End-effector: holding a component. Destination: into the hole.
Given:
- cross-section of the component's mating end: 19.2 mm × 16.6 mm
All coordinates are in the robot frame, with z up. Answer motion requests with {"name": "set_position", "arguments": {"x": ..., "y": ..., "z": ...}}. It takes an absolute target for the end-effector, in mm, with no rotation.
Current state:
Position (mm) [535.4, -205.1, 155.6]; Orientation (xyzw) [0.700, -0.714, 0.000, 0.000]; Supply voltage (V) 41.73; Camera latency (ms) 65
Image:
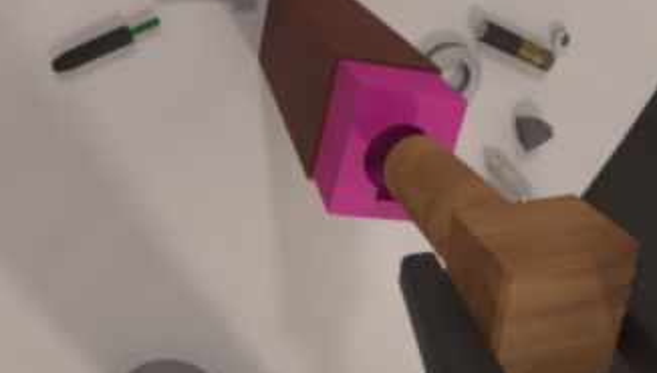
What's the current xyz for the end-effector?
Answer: [535.4, -205.1, 155.6]
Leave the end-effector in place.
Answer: {"name": "set_position", "arguments": {"x": 535.4, "y": -205.1, "z": 155.6}}
